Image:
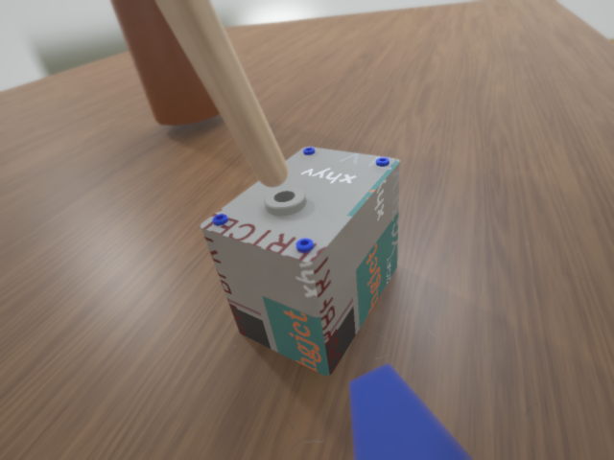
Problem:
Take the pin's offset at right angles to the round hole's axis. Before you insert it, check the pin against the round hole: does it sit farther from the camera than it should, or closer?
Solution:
Closer
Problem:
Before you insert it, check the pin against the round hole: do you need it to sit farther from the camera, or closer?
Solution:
Farther
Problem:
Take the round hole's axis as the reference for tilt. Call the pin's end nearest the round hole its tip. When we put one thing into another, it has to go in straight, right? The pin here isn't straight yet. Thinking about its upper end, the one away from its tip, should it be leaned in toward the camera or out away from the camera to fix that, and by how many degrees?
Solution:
Out away from the camera, 15 degrees.
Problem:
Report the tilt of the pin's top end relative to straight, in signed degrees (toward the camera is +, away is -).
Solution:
+15°
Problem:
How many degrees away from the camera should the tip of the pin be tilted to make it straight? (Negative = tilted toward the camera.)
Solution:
-15°
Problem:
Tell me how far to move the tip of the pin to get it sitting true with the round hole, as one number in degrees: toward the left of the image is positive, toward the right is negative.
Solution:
12°
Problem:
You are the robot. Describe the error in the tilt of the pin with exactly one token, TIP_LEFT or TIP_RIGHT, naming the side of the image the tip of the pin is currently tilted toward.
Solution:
TIP_RIGHT
